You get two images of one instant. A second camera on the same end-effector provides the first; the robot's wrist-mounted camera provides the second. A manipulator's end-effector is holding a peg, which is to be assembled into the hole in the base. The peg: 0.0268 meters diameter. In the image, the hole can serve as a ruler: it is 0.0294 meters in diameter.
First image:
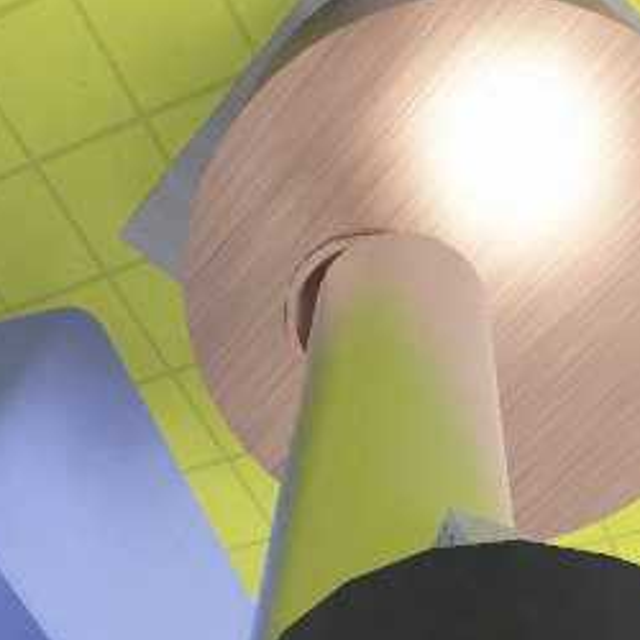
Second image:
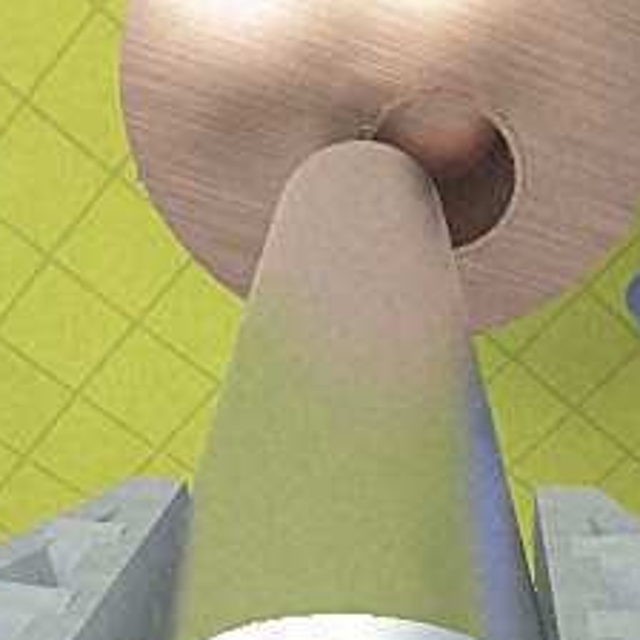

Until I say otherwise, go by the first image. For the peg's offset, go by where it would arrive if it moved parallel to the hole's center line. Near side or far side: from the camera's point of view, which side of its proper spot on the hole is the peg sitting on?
Near side

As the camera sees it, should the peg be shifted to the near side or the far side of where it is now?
the far side

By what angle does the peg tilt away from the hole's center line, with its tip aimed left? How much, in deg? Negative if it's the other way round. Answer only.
-1

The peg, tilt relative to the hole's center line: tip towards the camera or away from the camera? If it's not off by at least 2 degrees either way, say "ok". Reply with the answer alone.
towards

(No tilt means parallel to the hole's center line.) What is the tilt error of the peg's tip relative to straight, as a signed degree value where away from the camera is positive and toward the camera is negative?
-3°

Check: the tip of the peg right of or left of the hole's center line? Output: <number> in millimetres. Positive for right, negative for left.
4.5

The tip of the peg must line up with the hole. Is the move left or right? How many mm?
4.5 mm left
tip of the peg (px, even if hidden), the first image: [402, 308]
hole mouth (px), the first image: [375, 321]
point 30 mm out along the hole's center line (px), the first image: [371, 394]
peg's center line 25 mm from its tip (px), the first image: [399, 384]
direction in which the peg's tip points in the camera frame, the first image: [-0.01, -0.56, 0.83]
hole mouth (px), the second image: [438, 177]
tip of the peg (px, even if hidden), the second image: [360, 218]
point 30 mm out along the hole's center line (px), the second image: [442, 230]
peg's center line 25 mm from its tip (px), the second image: [358, 275]
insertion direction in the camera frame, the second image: [-0.05, -0.36, 0.93]
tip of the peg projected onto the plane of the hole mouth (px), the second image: [368, 177]
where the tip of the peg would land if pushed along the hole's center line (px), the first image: [402, 256]

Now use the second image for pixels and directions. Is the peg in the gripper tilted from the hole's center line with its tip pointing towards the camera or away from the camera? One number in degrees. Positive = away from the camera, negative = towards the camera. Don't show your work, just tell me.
0

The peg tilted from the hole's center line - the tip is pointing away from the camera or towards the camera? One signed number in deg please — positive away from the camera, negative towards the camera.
0
